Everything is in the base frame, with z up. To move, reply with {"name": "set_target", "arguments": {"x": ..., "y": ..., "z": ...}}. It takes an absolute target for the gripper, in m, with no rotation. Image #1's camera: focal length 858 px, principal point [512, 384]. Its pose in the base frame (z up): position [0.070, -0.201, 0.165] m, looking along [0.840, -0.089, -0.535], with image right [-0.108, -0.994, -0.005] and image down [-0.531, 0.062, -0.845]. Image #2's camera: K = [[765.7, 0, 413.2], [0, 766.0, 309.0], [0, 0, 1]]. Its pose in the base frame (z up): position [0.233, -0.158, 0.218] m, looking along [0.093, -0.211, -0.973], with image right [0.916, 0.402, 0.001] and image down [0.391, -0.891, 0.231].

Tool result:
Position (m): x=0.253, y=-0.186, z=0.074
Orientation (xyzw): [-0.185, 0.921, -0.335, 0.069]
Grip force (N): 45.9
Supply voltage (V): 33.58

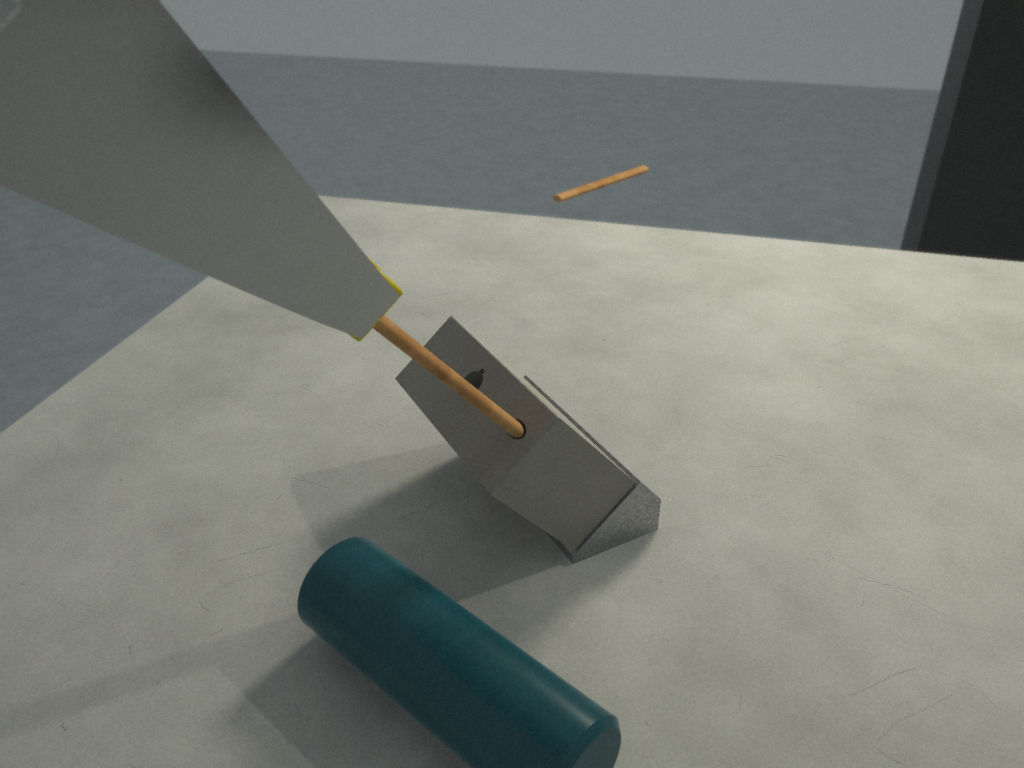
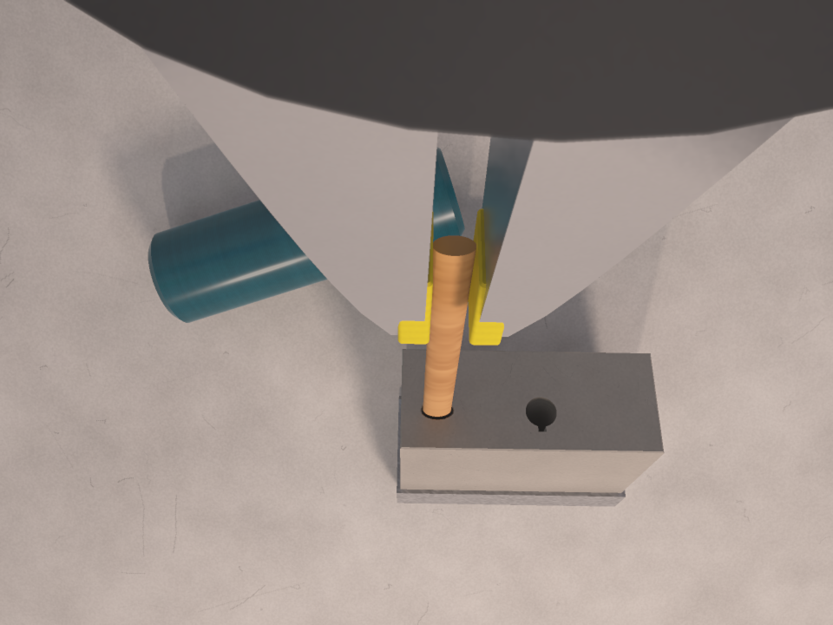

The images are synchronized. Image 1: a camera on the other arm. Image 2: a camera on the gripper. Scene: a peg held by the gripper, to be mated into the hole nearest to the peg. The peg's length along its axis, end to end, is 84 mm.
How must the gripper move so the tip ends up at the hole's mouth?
{"name": "set_target", "arguments": {"x": 0.253, "y": -0.186, "z": 0.074}}
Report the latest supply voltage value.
33.58 V
